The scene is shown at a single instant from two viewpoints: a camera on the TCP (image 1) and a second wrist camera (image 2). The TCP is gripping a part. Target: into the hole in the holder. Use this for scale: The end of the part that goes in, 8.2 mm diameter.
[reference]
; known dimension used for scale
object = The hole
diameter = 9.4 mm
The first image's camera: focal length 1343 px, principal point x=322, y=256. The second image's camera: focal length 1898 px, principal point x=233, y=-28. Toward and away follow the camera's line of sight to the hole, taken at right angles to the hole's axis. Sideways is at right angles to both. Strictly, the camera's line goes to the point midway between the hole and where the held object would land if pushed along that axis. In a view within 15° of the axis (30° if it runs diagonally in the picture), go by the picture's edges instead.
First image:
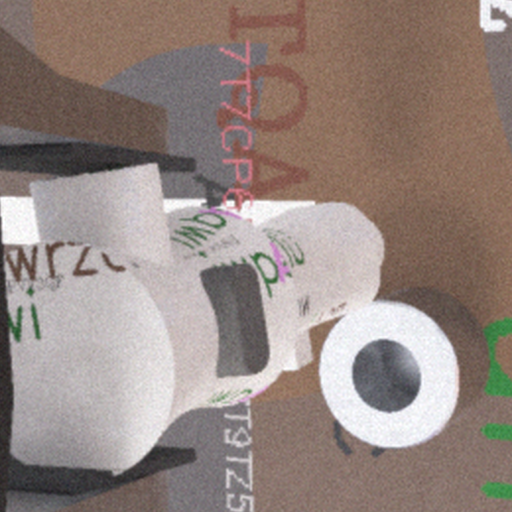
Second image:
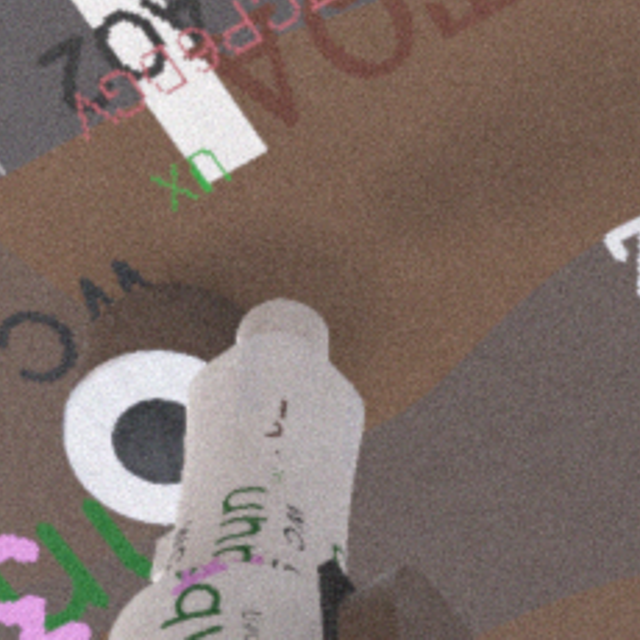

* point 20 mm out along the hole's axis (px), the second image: x=130, y=583
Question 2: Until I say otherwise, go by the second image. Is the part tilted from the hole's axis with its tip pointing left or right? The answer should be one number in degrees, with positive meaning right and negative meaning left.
-0.5
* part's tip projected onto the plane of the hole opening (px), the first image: x=355, y=247
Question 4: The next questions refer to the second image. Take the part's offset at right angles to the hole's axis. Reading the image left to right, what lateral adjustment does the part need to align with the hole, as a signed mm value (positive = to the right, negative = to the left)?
-9.2 mm
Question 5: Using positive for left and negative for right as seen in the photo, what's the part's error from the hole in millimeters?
-9.2 mm
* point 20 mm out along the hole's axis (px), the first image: x=318, y=411
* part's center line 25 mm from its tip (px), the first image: x=271, y=280
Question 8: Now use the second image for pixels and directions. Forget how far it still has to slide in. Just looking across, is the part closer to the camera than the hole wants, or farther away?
closer
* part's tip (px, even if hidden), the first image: x=354, y=247
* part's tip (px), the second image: x=284, y=336
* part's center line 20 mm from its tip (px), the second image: x=267, y=481
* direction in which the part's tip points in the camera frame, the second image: [0.09, -0.40, 0.91]
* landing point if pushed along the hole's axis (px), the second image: x=284, y=334
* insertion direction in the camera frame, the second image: [0.09, -0.35, 0.93]
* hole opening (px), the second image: x=161, y=442
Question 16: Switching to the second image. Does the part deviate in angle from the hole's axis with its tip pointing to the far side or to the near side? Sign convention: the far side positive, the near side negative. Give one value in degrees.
-3.1
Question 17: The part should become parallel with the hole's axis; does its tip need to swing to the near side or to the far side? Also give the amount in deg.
3.1° to the far side
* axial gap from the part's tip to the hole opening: 0.4 mm
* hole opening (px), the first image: x=386, y=376
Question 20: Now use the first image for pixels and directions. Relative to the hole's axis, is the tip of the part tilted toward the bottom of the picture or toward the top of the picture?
up
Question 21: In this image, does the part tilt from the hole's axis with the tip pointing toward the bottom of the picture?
no
